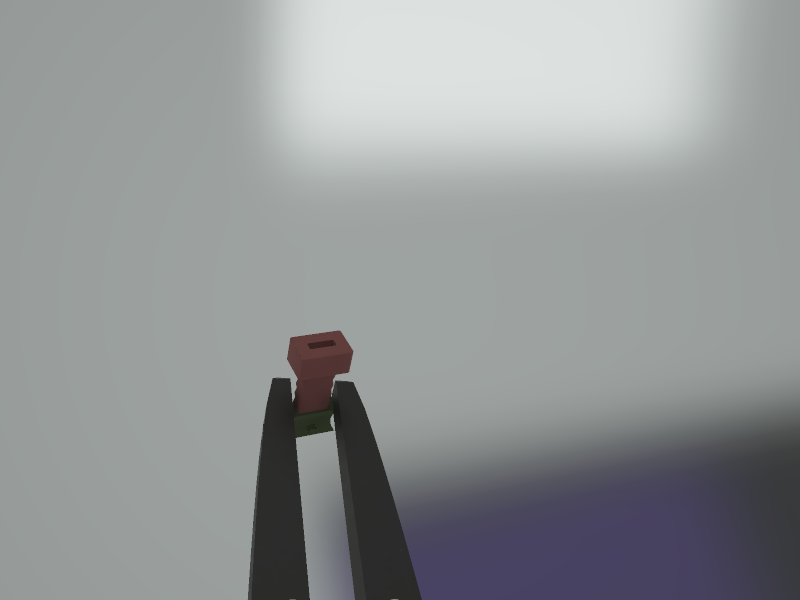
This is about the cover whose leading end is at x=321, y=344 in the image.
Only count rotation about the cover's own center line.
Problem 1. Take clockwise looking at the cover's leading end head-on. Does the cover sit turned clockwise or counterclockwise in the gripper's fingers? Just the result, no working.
counterclockwise

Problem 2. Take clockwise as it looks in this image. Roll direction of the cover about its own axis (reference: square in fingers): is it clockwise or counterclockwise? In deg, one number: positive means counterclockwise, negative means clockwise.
17
